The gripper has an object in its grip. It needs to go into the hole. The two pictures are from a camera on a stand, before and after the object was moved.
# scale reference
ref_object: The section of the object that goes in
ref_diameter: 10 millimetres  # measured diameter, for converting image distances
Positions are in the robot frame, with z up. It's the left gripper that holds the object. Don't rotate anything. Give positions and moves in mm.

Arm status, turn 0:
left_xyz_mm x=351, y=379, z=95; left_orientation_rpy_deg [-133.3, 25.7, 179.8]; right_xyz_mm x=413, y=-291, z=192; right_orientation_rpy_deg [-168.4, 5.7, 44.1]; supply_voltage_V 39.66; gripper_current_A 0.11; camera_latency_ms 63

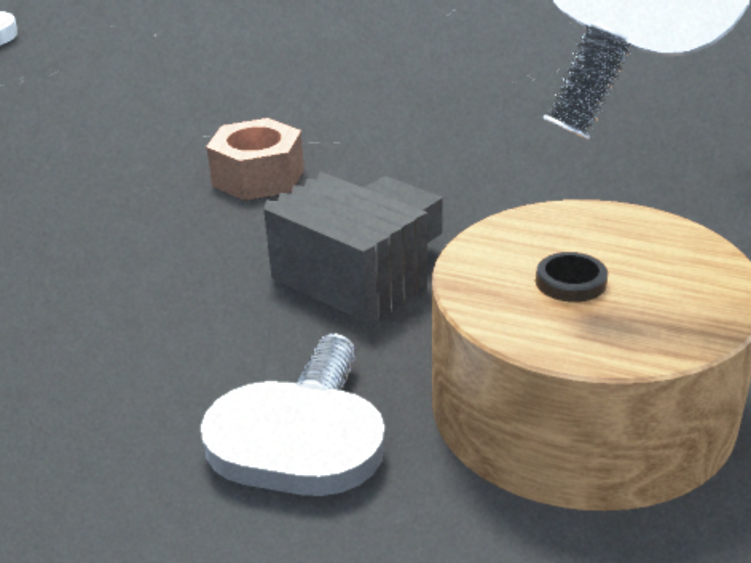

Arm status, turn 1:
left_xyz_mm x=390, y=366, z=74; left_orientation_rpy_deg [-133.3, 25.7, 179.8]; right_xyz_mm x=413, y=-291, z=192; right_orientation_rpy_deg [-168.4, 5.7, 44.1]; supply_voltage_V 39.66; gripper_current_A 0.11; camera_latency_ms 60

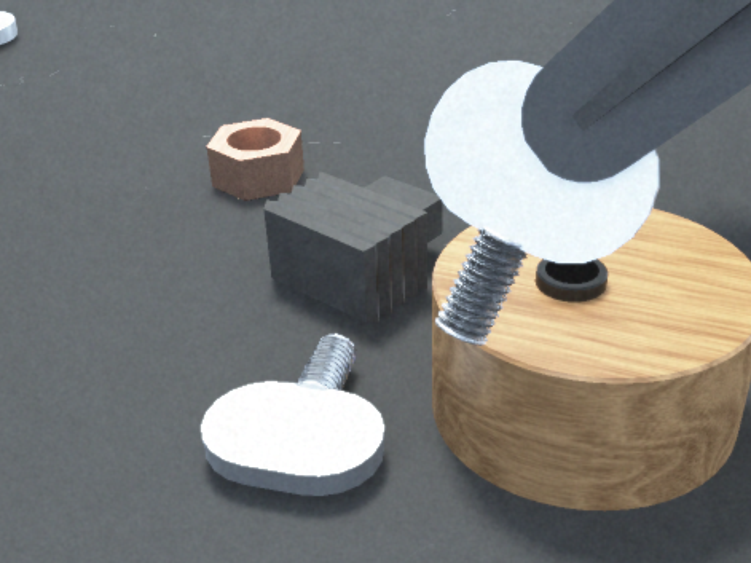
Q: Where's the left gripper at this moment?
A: x=390, y=366, z=74
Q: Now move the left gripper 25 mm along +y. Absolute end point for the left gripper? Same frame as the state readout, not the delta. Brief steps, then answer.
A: Now at x=390, y=366, z=74
Move by x=0, y=25, z=0
x: 390 + 0 = 390
y: 366 + 25 = 391
z: 74 + 0 = 74
Answer: x=390, y=391, z=74
